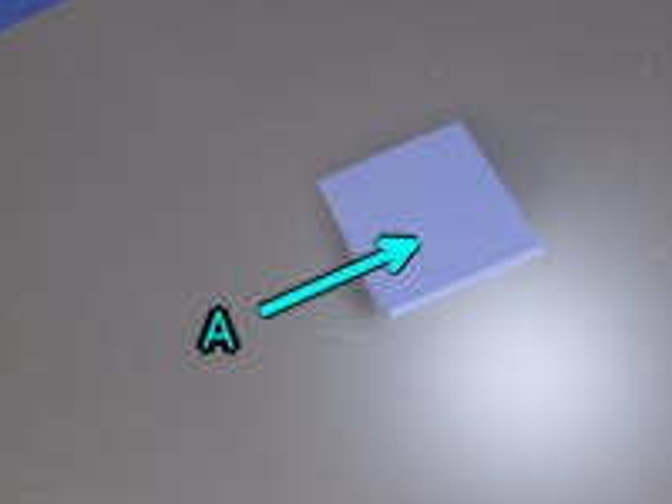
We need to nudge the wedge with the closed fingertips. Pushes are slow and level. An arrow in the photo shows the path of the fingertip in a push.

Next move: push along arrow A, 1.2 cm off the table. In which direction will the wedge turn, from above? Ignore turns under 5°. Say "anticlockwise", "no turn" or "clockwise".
no turn
